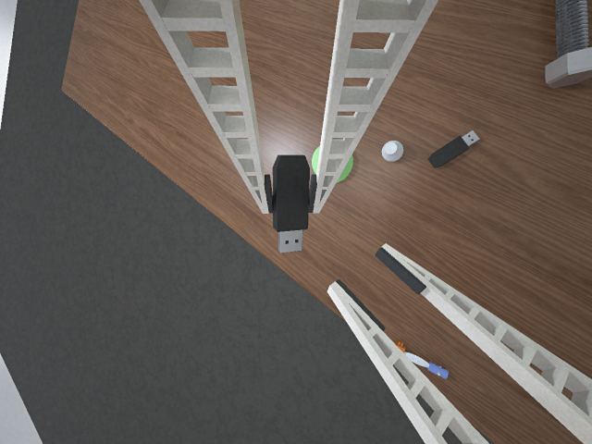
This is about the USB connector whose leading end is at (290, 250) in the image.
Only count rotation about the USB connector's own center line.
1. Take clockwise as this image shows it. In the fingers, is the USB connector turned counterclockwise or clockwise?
Counterclockwise
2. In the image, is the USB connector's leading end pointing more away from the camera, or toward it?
Away
